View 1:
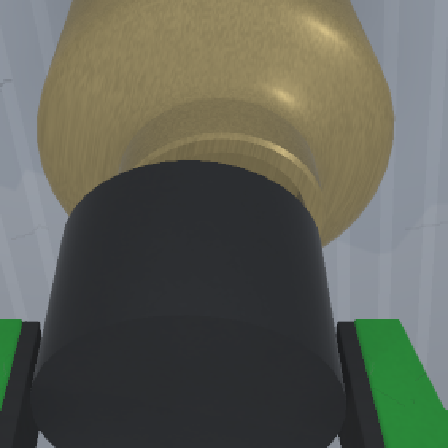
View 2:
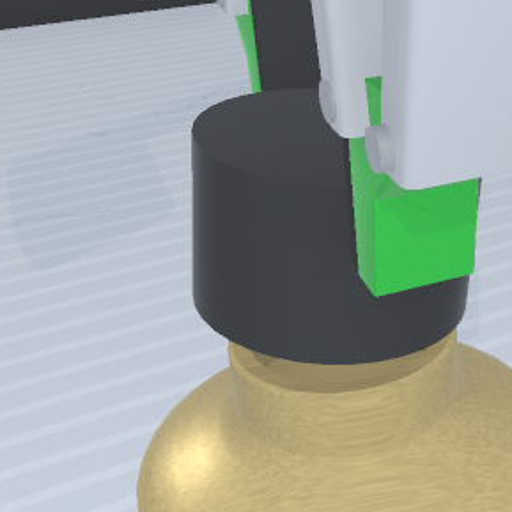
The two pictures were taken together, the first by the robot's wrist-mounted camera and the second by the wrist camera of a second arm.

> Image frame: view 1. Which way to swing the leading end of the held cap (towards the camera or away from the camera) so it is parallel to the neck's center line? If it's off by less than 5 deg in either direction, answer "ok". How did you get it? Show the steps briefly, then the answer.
If it were straight, the held cap would be seen about 43° from end-on
It's seen about 50° from end-on
Its back end leans 50 - 43 = 7° away from the camera, so its leading end points towards the camera
Answer: away
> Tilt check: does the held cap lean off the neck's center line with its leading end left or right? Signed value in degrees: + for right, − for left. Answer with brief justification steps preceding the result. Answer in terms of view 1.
Leading end at [191, 254]
20 mm back along its center line: [188, 376]
If it were straight, that would be at [191, 363]
The difference has a component of 4.0 px left
At about 7.68 px/mm, that's 4.0 / 7.68 = 0.5 mm
Its back end leans asin(0.5 / 20) = 1° that way, so its leading end points right
Answer: +1
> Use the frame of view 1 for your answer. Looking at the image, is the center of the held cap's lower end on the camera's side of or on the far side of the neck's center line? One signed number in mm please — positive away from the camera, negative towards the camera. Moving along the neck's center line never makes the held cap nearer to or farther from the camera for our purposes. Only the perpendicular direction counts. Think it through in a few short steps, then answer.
View 1: leading end at [191, 254], neck at [219, 224]
View 2: leading end at [333, 292], neck at [343, 328]
Let g be the gap along the axis, d the offset away from view 1's camera, and s the offset to the right in view 1
s ≈ -4.6 mm
In view 1 it looks 4.2 mm out along the axis: 0.65 g + 0.76 d + 0.02 s = 4.2
In view 2 it looks -1.1 mm across the axis (right is positive): 0.96 d - 0.3 s = -1.1
Solving: g = 9.6 mm, d = -2.6 mm
Answer: -2.6
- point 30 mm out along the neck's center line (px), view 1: [228, 379]
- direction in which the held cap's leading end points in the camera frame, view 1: [0.02, -0.56, 0.83]
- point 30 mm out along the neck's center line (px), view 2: [328, 151]
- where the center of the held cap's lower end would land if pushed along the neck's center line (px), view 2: [338, 347]
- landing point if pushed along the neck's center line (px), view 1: [191, 212]
